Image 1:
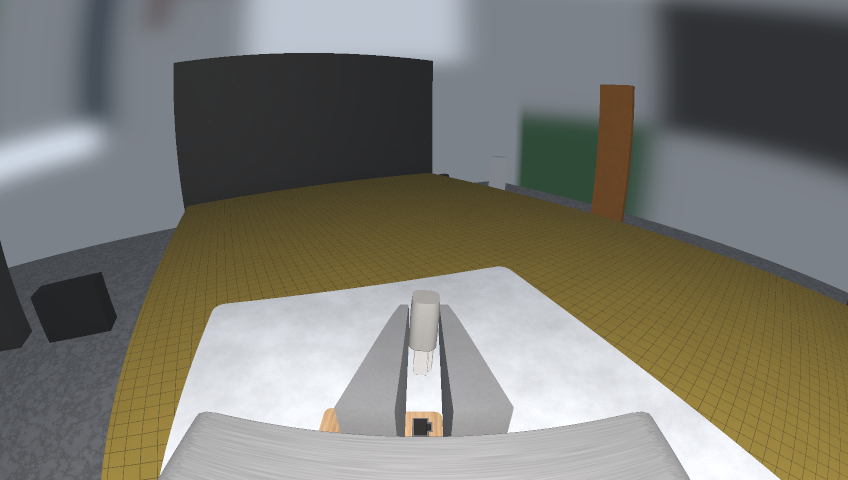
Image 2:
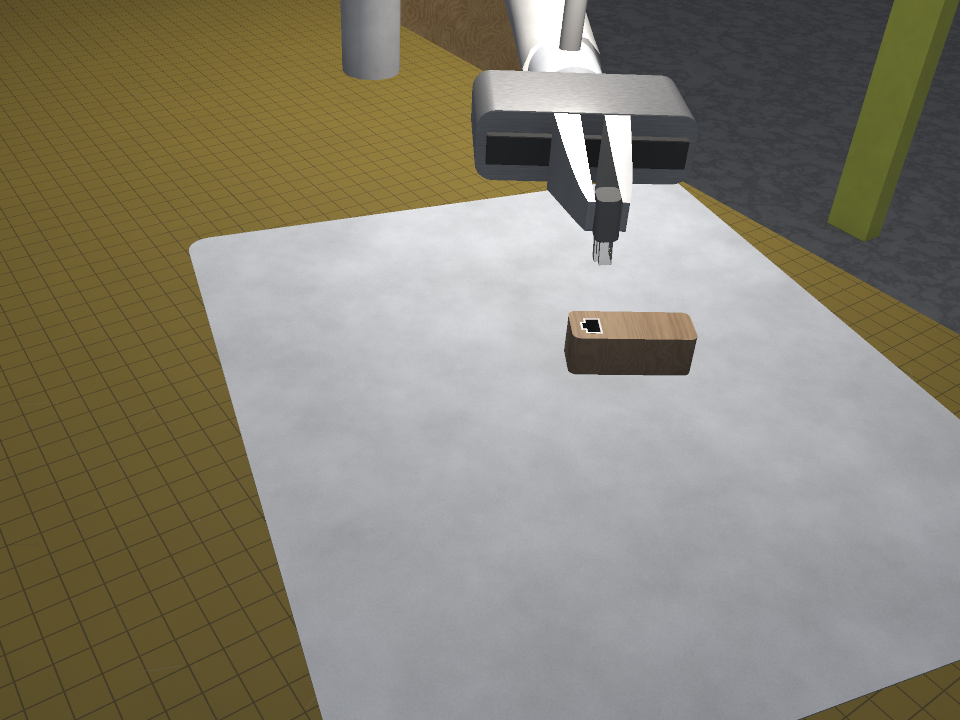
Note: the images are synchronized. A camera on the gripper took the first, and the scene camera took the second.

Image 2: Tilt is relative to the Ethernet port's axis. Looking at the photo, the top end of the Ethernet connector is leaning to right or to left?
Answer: left

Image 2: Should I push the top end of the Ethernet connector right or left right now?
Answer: Right

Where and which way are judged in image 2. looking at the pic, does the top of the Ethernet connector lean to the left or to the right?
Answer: left

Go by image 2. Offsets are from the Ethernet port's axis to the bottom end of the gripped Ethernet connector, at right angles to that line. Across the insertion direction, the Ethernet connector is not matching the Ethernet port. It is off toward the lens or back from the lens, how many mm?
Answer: Toward the lens, 2.0 mm.

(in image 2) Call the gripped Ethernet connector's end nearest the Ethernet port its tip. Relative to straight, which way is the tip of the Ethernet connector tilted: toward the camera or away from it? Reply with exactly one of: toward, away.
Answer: away
